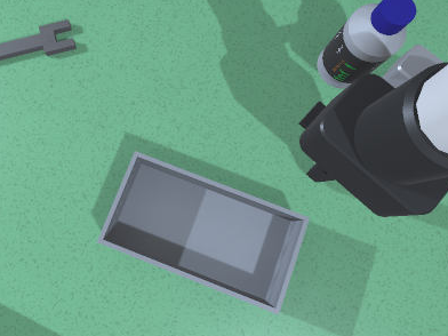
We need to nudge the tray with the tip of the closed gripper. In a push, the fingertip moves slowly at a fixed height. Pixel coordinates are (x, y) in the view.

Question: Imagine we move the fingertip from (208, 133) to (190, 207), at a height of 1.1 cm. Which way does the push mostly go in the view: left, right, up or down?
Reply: down

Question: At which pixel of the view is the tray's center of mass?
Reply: (202, 229)

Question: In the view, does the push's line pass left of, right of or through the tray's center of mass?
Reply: Left of it

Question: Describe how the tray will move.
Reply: It slides, and turns counterclockwise by about 10° (seen from above).
